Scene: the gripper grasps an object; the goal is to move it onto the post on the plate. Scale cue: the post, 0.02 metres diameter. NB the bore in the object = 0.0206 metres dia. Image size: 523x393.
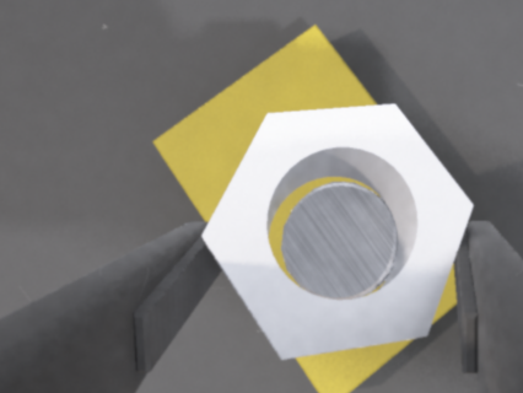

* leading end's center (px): (334,240)
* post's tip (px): (339,240)
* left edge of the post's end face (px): (285,240)
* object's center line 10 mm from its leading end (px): (339,229)
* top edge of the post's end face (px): (340,185)
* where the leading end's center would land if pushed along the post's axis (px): (339,240)
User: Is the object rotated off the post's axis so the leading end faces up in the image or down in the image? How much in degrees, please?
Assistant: 9.3 deg down
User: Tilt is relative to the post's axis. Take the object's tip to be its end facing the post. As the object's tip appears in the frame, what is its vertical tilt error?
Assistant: Tip tilted down
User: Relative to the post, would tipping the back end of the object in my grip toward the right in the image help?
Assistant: No
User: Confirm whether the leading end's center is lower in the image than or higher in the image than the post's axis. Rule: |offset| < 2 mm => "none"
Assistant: none
